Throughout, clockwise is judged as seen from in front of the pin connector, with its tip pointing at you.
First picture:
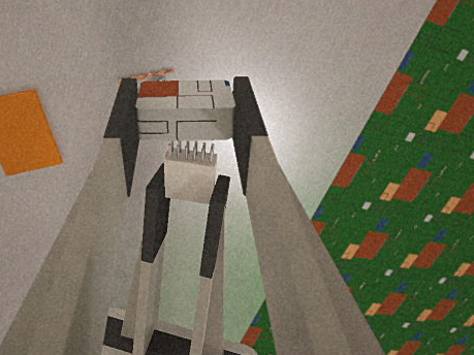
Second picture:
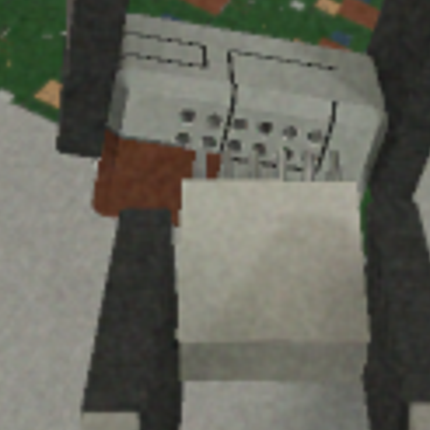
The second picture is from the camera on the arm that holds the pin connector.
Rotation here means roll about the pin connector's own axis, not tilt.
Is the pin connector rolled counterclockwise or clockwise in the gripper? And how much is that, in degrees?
4° counterclockwise
